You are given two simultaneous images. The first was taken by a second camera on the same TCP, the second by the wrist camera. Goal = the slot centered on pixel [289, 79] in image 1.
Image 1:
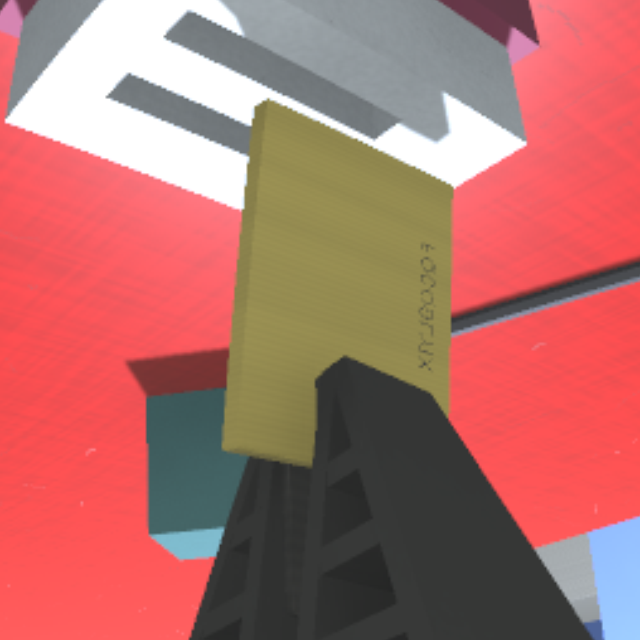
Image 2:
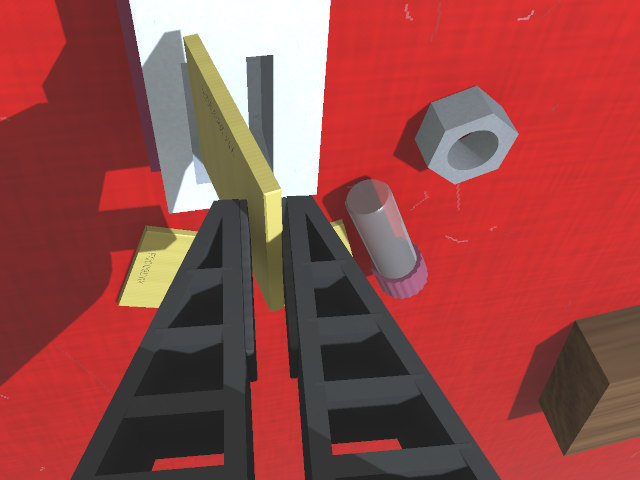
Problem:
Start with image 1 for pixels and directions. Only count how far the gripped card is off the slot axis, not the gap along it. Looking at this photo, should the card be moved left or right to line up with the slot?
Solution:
It should be moved left.

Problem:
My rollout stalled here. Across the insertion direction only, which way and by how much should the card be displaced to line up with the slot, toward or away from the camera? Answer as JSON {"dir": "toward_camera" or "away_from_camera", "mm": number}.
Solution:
{"dir": "toward_camera", "mm": 5.9}

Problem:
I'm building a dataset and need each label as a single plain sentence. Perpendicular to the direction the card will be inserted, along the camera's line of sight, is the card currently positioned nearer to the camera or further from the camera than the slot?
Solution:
It is positioned further from the camera.

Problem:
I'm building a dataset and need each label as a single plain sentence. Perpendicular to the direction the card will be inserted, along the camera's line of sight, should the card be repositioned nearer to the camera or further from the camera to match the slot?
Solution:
It should be repositioned nearer to the camera.

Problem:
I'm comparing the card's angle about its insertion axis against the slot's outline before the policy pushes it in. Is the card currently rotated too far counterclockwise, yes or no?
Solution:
Yes.

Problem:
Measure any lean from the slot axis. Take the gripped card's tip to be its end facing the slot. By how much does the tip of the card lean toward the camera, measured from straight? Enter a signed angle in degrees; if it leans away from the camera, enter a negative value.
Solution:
8°

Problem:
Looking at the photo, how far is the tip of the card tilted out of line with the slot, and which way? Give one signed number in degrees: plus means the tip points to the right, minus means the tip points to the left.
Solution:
7°

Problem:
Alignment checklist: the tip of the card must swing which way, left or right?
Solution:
left
